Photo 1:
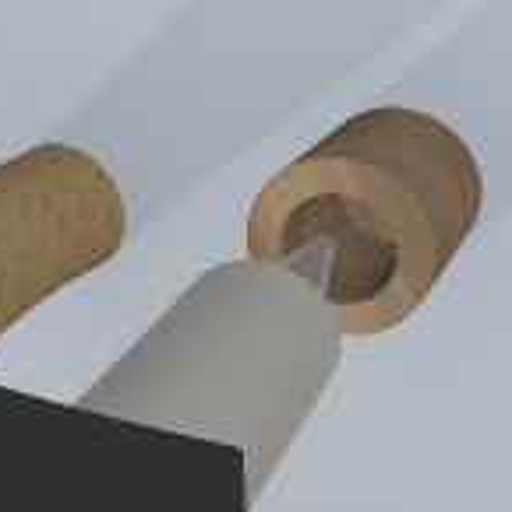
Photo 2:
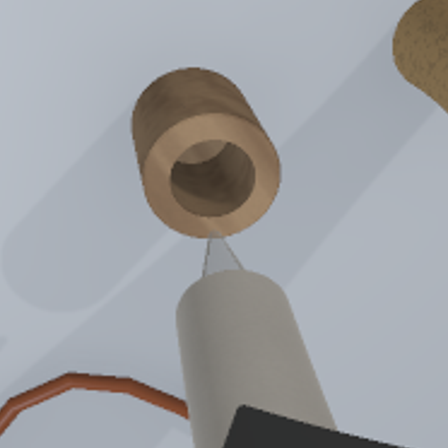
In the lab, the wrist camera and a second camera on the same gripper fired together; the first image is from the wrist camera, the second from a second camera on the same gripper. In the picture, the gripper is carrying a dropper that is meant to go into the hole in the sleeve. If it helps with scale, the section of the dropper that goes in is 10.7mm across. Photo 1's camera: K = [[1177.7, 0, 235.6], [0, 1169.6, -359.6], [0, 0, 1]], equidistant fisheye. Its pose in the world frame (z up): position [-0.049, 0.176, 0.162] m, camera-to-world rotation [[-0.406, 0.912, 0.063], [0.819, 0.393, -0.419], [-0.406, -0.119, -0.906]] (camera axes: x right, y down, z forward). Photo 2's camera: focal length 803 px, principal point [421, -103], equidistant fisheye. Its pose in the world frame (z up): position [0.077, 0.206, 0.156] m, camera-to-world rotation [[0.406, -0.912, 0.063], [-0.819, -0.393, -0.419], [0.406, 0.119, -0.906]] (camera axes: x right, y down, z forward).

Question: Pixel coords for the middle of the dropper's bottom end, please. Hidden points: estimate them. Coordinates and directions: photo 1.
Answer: [325, 243]
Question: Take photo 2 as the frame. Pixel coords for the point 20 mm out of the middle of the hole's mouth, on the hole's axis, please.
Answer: [235, 234]
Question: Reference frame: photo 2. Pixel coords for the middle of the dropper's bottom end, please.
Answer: [215, 235]
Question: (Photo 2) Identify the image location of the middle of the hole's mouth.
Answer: [213, 179]
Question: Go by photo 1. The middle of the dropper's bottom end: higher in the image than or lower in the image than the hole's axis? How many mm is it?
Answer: Higher, 5 mm
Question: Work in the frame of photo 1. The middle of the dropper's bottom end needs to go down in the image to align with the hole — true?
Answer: Yes
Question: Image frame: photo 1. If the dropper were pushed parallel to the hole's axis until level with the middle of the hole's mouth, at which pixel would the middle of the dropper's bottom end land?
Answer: [355, 213]
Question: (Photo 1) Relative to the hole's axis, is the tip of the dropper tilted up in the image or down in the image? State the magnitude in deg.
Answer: Up, 1.3 degrees
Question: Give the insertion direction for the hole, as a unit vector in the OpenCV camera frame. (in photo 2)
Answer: [-0.41, -0.12, 0.91]
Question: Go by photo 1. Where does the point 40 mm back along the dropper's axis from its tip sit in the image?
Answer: [202, 406]
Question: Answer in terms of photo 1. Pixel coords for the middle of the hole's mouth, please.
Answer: [337, 249]
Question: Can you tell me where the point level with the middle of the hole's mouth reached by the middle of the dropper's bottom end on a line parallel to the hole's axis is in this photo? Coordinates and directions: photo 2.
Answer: [204, 206]
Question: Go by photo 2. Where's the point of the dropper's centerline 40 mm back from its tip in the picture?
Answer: [250, 383]
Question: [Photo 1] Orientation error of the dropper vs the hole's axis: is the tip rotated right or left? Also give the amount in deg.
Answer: Left, 4.6 degrees
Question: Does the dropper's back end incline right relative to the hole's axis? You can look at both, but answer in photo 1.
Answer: Yes
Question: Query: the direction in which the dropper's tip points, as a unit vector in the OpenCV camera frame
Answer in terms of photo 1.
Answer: [0.33, 0.10, 0.94]
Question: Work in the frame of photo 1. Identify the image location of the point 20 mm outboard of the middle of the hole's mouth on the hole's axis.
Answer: [278, 310]
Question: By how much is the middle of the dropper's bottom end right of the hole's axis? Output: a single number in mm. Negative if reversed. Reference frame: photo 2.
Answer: -3
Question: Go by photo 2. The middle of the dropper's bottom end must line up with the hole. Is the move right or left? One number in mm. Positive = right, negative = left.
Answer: +3
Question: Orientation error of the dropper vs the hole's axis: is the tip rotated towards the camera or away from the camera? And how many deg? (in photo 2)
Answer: Away, 2.4 degrees
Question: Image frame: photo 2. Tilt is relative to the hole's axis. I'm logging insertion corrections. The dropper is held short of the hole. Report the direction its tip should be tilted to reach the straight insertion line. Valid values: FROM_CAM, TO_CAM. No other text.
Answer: TO_CAM
